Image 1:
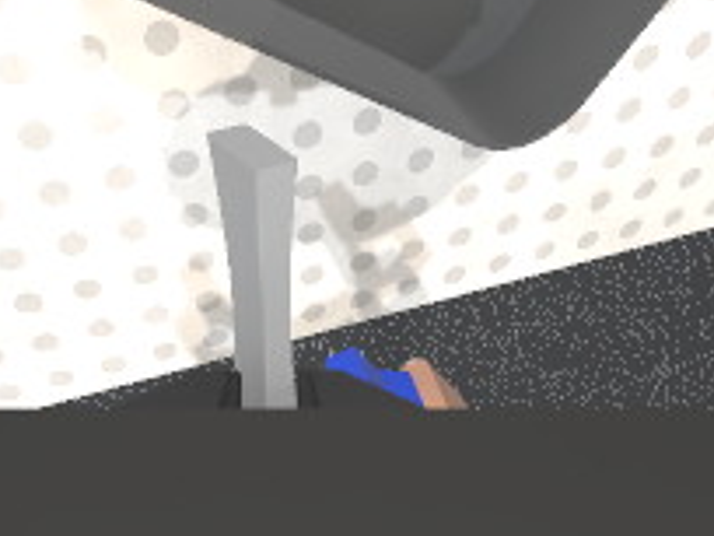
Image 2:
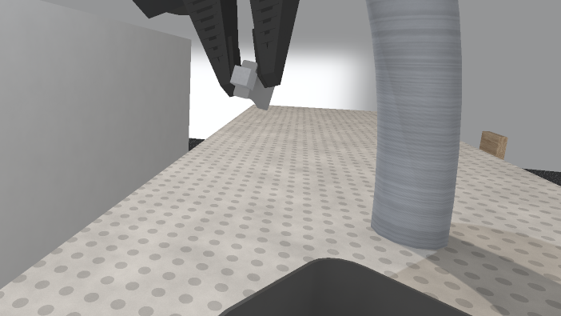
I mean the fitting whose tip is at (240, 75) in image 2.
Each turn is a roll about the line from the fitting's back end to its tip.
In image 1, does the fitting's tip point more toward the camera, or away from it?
away
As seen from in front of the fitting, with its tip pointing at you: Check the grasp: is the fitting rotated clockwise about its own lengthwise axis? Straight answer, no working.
yes
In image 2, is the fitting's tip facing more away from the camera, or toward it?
toward
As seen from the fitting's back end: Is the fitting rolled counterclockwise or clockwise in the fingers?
counterclockwise
